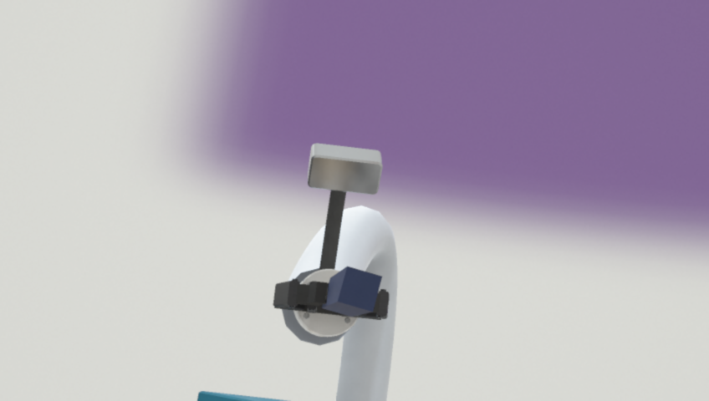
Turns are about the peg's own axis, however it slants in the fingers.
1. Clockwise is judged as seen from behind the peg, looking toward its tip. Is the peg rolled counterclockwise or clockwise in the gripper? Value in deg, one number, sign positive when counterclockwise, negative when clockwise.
9.5

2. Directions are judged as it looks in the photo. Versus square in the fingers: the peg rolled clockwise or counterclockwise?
Clockwise
